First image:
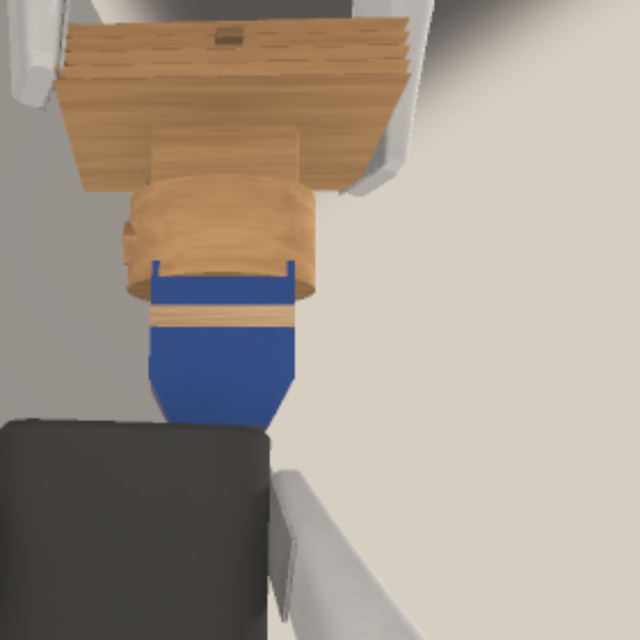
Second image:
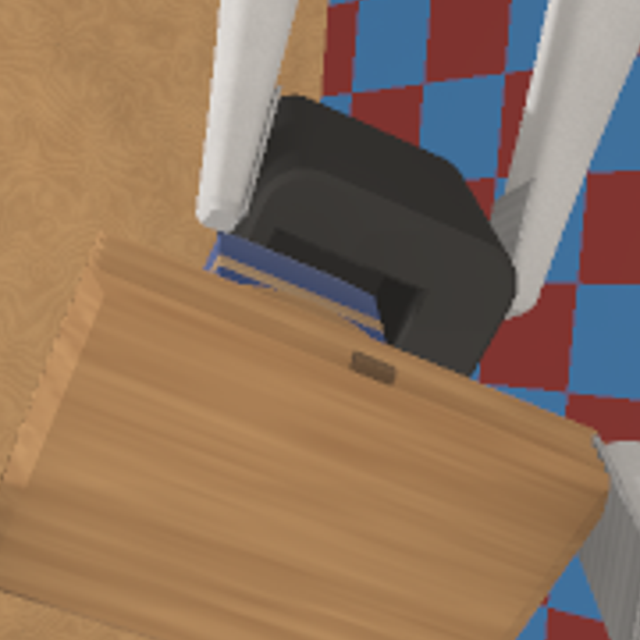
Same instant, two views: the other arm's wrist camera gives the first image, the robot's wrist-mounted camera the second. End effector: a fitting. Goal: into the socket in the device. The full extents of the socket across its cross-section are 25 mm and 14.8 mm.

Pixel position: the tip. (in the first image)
[218, 429]
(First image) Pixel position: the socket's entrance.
[164, 437]
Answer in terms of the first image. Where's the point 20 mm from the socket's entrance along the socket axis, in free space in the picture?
[168, 329]
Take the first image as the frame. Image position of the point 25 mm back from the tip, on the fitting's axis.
[220, 294]
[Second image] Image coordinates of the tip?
[276, 286]
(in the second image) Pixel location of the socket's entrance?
[331, 304]
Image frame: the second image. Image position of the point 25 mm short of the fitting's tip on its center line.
[281, 358]
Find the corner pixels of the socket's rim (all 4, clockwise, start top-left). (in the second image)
[277, 233], [423, 293], [382, 371], [240, 316]
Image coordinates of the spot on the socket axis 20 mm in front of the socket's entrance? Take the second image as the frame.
[340, 360]
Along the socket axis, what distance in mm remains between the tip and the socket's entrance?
1.8 mm
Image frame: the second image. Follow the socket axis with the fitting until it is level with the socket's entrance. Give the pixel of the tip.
[276, 281]
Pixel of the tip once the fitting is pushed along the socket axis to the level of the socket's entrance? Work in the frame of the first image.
[218, 439]
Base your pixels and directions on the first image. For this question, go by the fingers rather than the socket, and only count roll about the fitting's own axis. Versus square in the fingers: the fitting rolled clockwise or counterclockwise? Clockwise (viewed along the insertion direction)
clockwise
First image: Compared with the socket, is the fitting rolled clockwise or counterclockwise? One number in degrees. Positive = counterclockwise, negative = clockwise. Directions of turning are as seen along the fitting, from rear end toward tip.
-1
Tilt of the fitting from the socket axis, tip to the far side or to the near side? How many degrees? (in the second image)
near side, 1 degree
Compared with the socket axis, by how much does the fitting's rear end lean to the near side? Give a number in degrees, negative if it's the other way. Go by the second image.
-1
